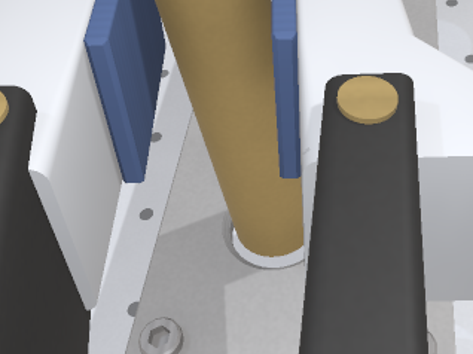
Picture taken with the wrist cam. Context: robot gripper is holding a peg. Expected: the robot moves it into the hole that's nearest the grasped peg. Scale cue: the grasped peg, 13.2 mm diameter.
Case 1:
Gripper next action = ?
Move the peg 1.1 mm away from the camera. Then slide it straight in.
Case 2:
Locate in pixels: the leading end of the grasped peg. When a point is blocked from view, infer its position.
(277, 225)
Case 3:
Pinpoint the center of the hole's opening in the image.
(277, 220)
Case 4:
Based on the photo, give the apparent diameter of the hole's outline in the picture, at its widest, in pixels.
99 px
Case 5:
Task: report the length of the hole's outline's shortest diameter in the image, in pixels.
81 px
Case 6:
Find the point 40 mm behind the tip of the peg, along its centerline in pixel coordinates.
(225, 40)
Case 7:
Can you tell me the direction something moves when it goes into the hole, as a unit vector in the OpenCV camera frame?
[0.16, 0.74, 0.66]
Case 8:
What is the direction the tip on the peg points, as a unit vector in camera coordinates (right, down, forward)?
[0.16, 0.73, 0.66]
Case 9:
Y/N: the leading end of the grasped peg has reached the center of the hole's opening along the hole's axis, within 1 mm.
yes
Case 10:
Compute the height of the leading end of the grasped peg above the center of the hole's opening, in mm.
0.2 mm
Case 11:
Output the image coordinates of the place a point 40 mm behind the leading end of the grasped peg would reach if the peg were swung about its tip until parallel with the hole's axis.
(224, 39)
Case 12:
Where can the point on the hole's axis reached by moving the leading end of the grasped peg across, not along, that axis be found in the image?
(276, 219)
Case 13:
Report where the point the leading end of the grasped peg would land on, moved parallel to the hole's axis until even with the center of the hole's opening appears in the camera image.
(277, 225)
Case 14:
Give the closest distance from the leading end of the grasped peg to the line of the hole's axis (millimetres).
1.1 mm
